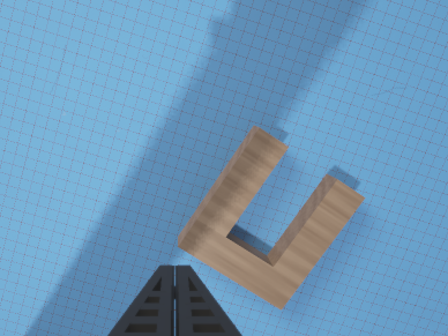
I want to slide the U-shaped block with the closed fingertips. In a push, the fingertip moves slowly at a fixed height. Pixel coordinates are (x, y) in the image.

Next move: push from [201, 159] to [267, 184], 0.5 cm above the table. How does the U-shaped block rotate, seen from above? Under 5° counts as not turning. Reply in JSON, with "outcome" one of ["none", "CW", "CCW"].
{"outcome": "CW"}
